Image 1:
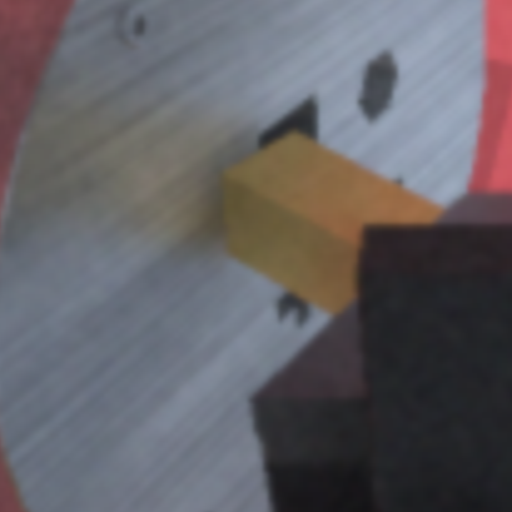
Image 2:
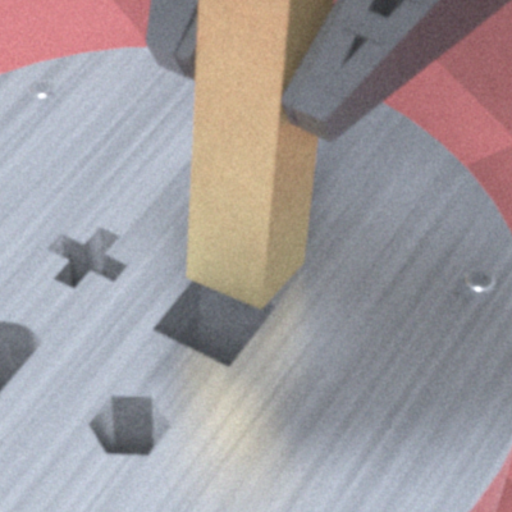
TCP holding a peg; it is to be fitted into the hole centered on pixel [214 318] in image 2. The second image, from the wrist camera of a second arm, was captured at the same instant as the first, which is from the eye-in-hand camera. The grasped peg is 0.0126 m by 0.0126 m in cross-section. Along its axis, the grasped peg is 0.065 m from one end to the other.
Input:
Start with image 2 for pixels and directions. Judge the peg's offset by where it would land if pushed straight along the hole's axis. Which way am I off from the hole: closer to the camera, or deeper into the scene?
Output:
Deeper into the scene.
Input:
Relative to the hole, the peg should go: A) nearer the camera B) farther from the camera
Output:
A
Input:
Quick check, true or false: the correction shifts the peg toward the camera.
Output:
True
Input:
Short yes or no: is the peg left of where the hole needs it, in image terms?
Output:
No
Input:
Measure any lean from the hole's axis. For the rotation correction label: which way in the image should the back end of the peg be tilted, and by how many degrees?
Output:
Left, 2°
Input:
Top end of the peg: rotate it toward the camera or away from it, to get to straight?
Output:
Toward
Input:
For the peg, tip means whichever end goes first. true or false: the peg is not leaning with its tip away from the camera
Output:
true
